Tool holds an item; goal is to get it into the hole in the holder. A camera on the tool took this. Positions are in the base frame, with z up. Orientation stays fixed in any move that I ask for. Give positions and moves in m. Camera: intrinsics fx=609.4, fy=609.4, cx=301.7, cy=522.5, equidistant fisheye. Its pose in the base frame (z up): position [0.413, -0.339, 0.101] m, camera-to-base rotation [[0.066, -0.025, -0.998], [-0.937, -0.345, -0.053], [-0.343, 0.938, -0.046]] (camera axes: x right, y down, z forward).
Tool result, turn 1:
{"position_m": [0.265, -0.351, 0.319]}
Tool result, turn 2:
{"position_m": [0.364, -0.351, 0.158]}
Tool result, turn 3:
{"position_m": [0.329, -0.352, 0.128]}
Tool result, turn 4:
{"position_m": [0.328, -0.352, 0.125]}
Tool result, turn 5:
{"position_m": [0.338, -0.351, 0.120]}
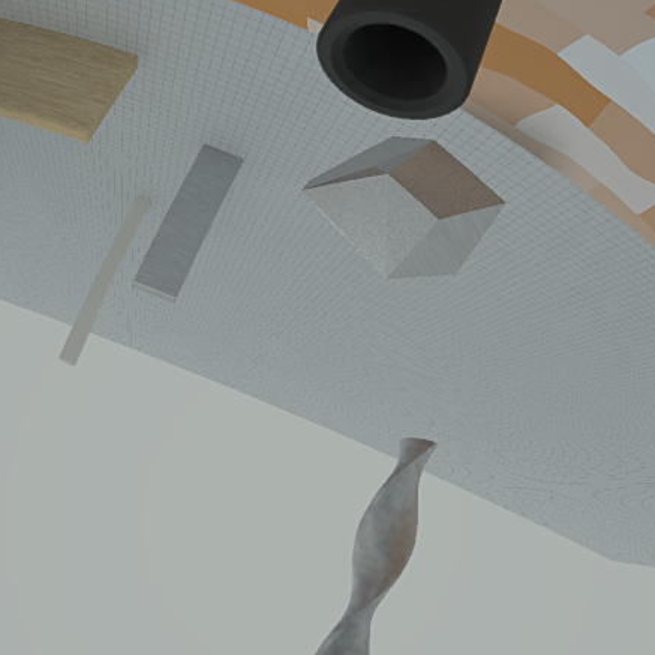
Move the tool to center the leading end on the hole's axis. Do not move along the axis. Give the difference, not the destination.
[0.035, 0.018, 0.000]
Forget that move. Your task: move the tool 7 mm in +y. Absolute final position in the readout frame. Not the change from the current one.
[0.338, -0.344, 0.120]
